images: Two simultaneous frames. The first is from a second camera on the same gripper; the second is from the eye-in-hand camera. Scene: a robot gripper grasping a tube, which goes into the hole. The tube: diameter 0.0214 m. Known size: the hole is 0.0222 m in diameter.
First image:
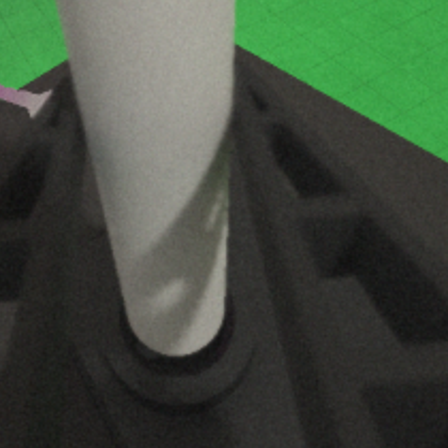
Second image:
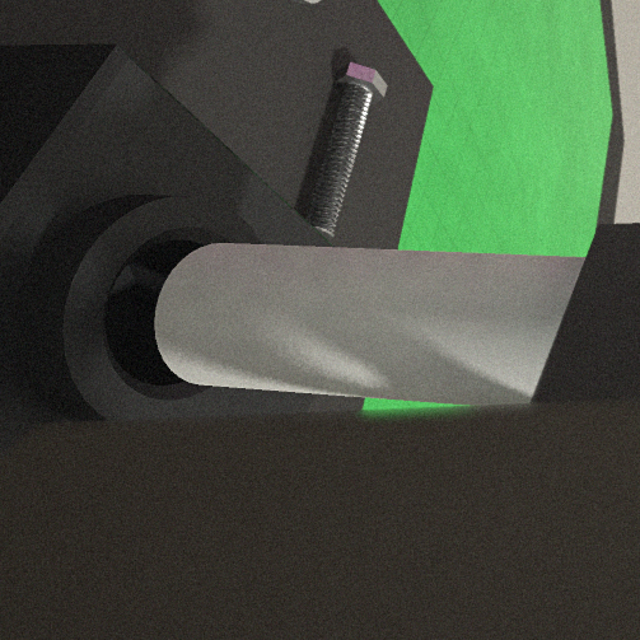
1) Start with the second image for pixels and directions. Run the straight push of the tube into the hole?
Yes. It's lined up and straight, so push it straight in.
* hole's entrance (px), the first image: [176, 312]
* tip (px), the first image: [174, 301]
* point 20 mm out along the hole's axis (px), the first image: [172, 268]
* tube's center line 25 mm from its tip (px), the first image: [169, 242]
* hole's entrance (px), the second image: [190, 312]
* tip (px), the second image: [220, 313]
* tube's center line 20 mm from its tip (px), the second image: [343, 320]
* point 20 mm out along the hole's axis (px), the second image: [311, 319]
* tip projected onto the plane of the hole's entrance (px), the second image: [190, 311]
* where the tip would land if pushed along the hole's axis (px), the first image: [175, 312]
